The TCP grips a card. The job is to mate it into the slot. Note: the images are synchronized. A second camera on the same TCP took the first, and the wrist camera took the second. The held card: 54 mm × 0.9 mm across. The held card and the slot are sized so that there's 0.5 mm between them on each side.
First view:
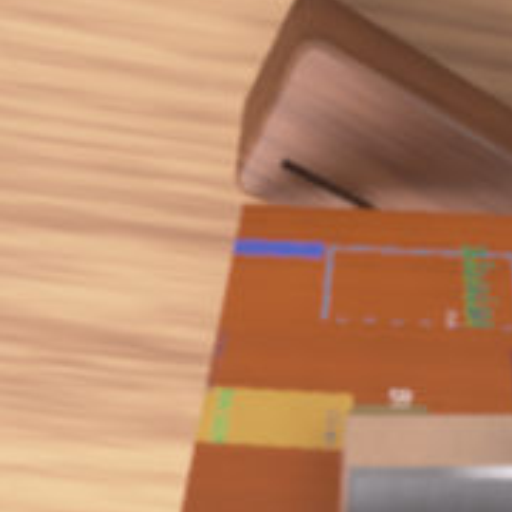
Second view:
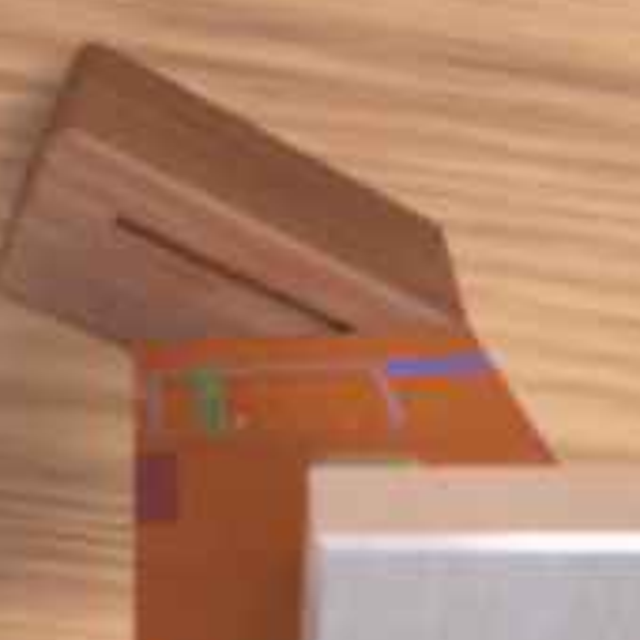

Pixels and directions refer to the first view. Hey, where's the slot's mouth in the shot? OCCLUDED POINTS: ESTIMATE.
(404, 226)

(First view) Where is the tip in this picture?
(382, 210)

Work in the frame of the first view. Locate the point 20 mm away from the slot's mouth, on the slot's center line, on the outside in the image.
(414, 278)

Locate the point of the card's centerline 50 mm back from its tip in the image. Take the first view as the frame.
(376, 404)

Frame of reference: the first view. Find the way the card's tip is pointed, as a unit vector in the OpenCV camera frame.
[0.08, -0.79, 0.61]

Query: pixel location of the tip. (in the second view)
(303, 336)

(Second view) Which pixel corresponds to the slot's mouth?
(273, 294)

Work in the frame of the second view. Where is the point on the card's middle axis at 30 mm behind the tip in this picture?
(331, 422)

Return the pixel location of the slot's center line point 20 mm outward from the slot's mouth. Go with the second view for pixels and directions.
(275, 366)

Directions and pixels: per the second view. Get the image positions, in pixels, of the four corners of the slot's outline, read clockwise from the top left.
(119, 214), (417, 358), (411, 367), (114, 224)

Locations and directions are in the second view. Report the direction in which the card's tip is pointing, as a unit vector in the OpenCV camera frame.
[-0.08, -0.55, 0.83]

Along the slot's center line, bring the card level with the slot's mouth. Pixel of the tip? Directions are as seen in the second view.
(302, 323)

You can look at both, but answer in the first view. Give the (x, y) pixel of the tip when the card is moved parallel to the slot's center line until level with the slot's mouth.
(381, 201)

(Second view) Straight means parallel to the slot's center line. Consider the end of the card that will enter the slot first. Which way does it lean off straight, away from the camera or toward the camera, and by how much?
Away from the camera, 9.2°

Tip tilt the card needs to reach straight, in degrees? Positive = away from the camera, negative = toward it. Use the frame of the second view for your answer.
-9.2°

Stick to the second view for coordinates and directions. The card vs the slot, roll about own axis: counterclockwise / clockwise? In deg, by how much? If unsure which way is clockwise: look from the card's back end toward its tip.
Counterclockwise, 28.5°

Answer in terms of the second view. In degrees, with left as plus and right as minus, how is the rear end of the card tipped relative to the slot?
-5.4°

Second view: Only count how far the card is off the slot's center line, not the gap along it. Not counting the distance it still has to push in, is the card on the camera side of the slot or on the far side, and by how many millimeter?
On the far side, 5.6 mm.

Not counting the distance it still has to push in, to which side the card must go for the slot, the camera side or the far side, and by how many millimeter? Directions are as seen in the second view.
To the camera side, 5.6 mm.

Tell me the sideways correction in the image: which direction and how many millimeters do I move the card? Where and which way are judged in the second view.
Left, 4.5 mm

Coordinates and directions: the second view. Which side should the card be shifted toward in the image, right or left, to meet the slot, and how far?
Left, 4.5 mm
